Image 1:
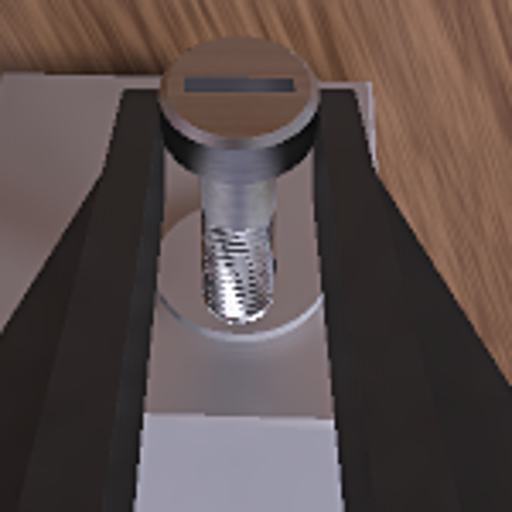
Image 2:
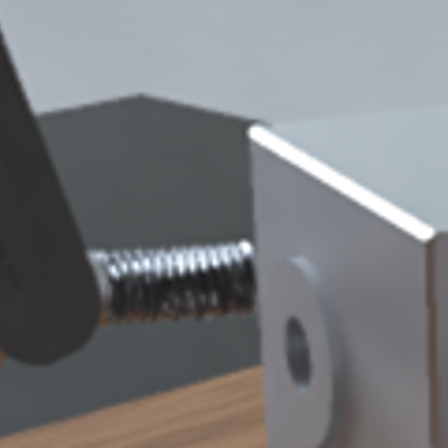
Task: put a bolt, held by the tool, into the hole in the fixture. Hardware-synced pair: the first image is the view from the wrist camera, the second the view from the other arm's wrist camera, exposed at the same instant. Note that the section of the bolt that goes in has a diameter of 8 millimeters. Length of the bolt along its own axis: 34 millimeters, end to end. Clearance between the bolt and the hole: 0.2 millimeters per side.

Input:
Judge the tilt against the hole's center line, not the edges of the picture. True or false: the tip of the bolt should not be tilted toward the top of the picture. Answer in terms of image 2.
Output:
False
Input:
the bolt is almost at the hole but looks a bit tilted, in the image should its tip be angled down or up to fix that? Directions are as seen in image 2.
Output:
its tip should be angled up.
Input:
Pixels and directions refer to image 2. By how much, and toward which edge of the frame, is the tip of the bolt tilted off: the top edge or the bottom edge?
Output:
3° toward the bottom edge
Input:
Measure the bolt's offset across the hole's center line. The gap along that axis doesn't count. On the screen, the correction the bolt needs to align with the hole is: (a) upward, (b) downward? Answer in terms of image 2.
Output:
(b) downward
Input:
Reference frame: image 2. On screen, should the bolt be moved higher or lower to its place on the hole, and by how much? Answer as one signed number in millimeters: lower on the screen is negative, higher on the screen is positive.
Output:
-8.7 mm
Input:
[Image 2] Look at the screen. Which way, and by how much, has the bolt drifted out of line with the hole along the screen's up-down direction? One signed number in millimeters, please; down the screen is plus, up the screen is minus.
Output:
-8.7 mm
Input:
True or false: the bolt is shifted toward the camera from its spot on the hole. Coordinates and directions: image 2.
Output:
True
